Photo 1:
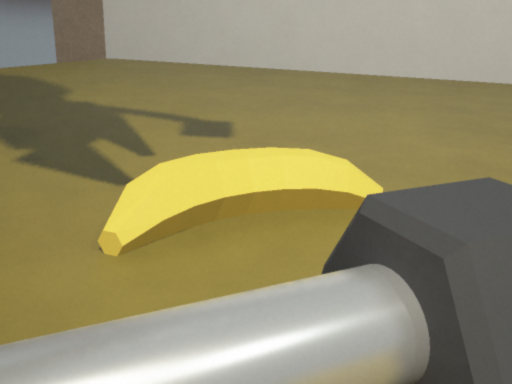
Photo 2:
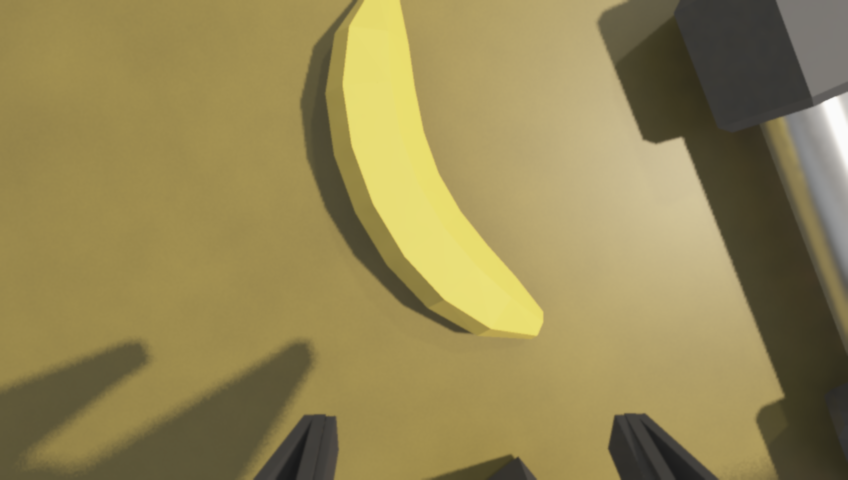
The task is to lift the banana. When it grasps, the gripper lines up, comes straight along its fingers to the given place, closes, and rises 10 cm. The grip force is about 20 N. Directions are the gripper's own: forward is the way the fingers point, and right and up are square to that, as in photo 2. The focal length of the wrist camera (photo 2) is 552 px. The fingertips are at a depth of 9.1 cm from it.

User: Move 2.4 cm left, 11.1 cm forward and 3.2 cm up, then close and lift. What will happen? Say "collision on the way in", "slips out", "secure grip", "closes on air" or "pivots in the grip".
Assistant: secure grip
